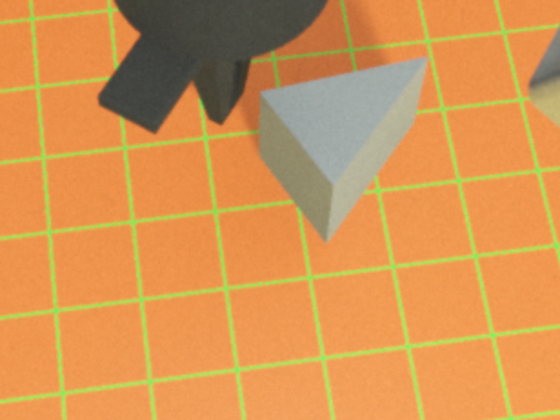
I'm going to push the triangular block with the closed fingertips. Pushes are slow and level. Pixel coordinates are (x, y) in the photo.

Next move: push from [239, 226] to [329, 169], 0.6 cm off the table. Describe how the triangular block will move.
It slides along with almost no turn.
